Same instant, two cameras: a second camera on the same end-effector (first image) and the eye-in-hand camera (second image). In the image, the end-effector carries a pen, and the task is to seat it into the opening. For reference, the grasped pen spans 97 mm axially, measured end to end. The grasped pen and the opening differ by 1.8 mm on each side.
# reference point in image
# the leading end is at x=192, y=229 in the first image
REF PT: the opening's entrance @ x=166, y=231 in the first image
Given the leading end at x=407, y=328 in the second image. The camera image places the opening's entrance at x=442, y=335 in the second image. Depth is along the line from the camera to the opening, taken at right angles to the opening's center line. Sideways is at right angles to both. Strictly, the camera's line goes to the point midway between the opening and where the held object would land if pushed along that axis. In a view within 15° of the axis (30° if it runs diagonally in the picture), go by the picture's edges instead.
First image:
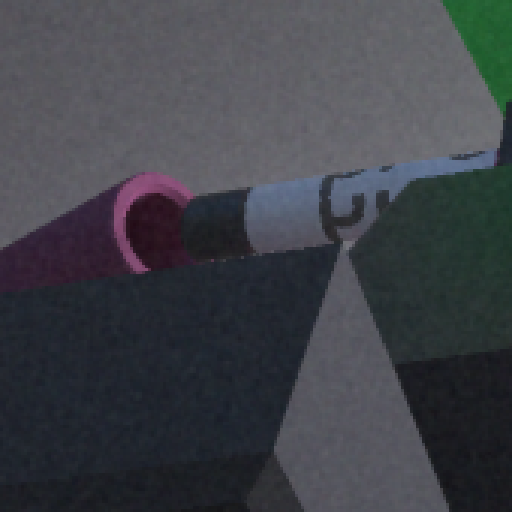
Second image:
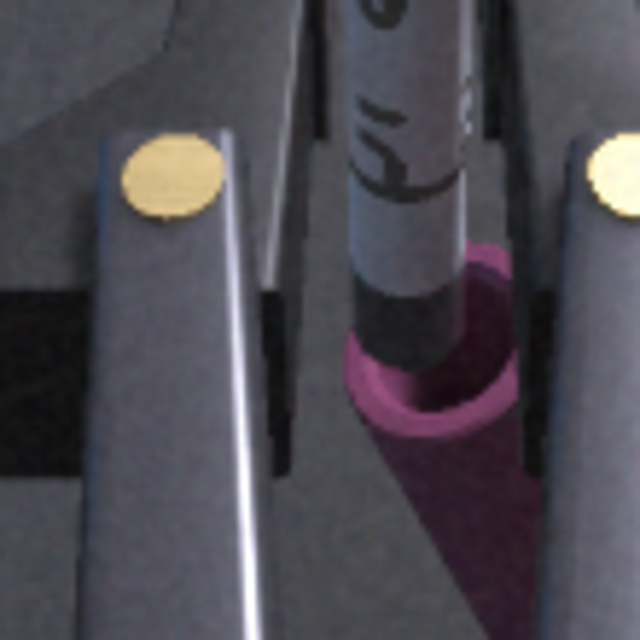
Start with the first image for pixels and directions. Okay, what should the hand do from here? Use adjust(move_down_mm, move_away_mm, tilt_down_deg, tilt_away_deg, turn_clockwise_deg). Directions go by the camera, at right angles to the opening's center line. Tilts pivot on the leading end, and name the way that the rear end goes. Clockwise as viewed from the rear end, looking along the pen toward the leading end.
adjust(-1.6, 4.5, -18, -8, 0)
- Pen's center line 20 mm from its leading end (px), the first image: x=333, y=208
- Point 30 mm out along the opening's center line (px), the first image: x=333, y=142
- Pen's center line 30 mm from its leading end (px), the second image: x=407, y=56
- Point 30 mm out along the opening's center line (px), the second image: x=314, y=94
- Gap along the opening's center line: 8 mm
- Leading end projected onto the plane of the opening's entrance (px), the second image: x=438, y=386
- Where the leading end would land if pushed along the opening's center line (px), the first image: x=151, y=252
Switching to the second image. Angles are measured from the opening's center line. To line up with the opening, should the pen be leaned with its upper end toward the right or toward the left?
Its upper end should be leaned toward the left.
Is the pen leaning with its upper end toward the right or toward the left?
Its upper end is leaning toward the right.
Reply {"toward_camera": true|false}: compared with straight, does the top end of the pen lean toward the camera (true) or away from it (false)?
{"toward_camera": true}
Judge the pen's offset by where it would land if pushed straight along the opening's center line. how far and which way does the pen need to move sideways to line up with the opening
2 mm right
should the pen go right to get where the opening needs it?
yes
